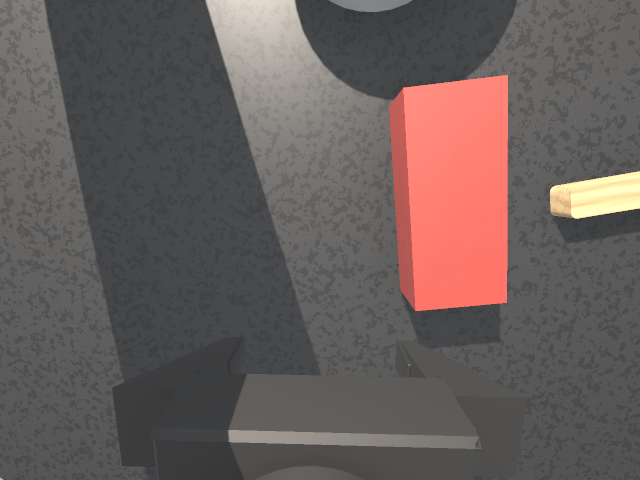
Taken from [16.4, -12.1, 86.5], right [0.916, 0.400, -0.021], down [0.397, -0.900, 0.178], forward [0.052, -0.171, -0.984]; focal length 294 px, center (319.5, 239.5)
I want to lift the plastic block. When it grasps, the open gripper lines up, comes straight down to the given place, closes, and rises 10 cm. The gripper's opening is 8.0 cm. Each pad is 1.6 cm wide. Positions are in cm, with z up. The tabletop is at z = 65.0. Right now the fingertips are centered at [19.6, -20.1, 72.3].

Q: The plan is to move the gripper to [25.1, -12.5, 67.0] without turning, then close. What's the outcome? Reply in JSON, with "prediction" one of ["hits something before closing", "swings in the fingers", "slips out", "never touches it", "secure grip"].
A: {"prediction": "secure grip"}
